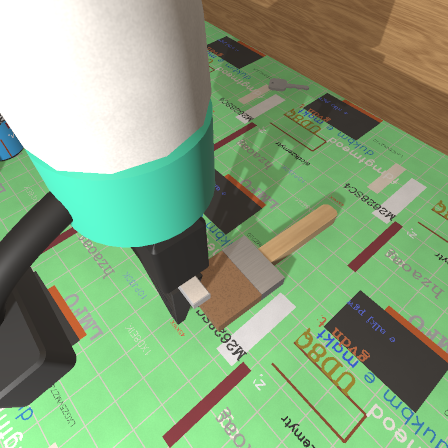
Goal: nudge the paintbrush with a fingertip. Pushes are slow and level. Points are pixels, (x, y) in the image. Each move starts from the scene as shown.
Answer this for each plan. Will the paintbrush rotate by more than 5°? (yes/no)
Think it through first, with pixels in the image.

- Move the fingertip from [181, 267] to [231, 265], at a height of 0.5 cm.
Center of mass: [256, 263]
Looking along the push, its line passes 0.1 cm right of the center of mass.
The fingertip meets that side 54° from head-on, so it slides along it, and the force ends up right of the center of mass.
That turns it counterclockwise.
Answer: yes

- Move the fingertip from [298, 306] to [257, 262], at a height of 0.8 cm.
Center of mass: [256, 263]
The line of the push goes through the center of mass.
That leaves almost no lever to turn it.
Answer: no

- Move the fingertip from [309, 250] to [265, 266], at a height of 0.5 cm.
Center of mass: [256, 263]
Looking along the push, its line passes 0.5 cm left of the center of mass.
The fingertip meets that side 75° from head-on, so it slides along it, and the force ends up near the center of mass.
Answer: no

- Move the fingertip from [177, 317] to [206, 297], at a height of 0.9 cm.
Center of mass: [256, 263]
The line of the push goes through the center of mass.
That leaves almost no lever to turn it.
Answer: no

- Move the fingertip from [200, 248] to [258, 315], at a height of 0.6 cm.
Center of mass: [256, 263]
Looking along the push, its line passes 3.1 cm right of the center of mass.
Pushing on the right turns it counterclockwise.
Answer: yes

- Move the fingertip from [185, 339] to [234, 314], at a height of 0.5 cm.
Center of mass: [256, 263]
Looking along the push, its line passes 3.2 cm right of the center of mass.
Pushing on the right turns it counterclockwise.
Answer: yes

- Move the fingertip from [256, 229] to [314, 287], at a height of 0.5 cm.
Center of mass: [256, 263]
Looking along the push, its line passes 2.5 cm left of the center of mass.
Pushing on the left turns it clockwise.
Answer: yes

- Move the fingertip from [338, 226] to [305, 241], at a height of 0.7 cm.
Center of mass: [256, 263]
Looking along the push, its line passes 0.1 cm left of the center of mass.
That leaves almost no lever to turn it.
Answer: no
